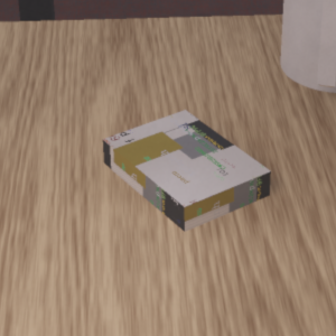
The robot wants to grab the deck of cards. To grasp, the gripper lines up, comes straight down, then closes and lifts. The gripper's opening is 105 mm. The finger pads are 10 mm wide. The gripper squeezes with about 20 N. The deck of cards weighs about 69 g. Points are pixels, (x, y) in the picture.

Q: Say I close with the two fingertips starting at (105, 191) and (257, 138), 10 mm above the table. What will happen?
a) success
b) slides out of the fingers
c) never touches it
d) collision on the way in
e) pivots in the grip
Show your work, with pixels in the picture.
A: Way in: clear.
The fingers overlap it by 6 mm from their tips.
Width at the pads: 60 mm
Once gripped, the pads press on it head-on.
Weight: about 69 g
Center of mass: (185, 167), 1 mm horizontally from the middle of where it's gripped
The pads can hold that.
Answer: a
